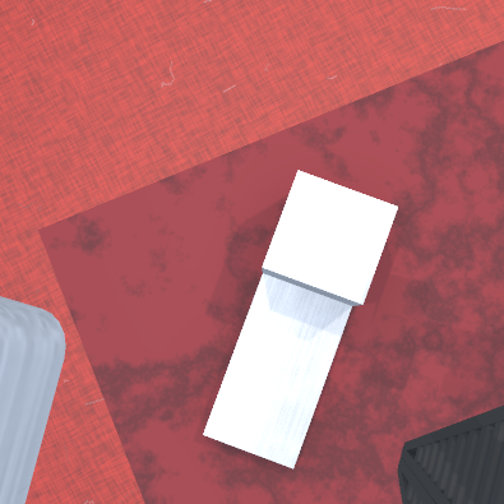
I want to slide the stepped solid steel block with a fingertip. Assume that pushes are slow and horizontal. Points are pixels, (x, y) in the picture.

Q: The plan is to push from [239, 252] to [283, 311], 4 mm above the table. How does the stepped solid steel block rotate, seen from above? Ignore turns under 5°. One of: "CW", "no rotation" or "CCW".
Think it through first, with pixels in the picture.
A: In the picture, it goes mostly down.
The center of mass is at [312, 277].
The push's line passes left of the center of mass.
Pushing down, left of the center of mass, turns it counterclockwise.
Answer: CCW
